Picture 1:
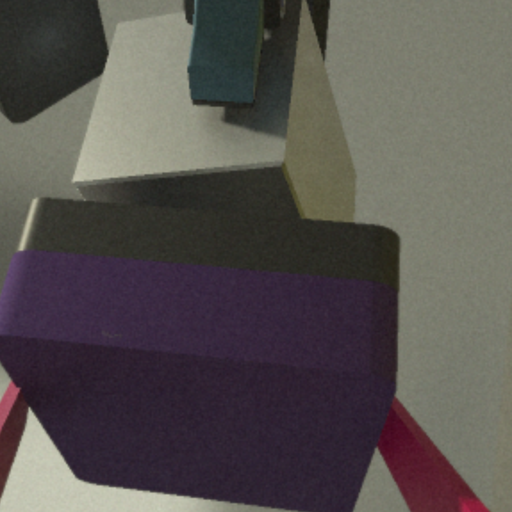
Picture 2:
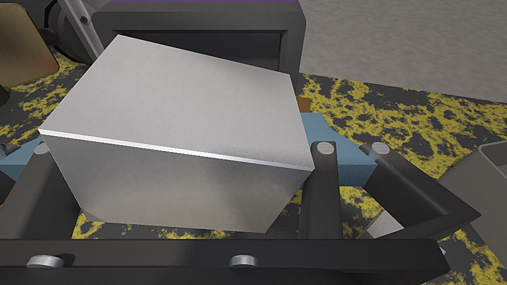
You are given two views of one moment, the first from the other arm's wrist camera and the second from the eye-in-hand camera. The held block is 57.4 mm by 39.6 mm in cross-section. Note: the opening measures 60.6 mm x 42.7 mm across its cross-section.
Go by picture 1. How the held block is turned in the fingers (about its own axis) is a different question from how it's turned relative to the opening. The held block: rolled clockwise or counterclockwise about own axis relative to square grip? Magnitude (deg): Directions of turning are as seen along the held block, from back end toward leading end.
Clockwise, 15.5°
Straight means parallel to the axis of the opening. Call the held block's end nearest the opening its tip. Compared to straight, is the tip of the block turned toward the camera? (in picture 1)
Yes
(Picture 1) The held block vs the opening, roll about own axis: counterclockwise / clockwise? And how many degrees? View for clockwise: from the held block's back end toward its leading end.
Clockwise, 15.5°
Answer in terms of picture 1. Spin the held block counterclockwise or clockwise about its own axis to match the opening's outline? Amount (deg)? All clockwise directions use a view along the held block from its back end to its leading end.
Counterclockwise, 15.5°
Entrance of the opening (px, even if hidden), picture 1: (217, 321)
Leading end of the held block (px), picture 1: (221, 264)
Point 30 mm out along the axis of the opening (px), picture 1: (236, 193)
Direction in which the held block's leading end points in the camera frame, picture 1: [-0.15, 0.82, -0.55]
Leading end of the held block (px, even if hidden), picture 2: (203, 100)
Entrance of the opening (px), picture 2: (209, 84)
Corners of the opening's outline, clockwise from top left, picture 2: (119, 35), (282, 35), (274, 121), (155, 121)
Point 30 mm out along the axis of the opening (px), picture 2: (198, 133)
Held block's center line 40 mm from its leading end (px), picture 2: (189, 187)
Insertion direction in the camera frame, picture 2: [0.00, -0.73, 0.68]
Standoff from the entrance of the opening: 13 mm
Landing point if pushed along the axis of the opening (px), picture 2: (208, 83)
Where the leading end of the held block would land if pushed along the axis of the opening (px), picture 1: (213, 320)
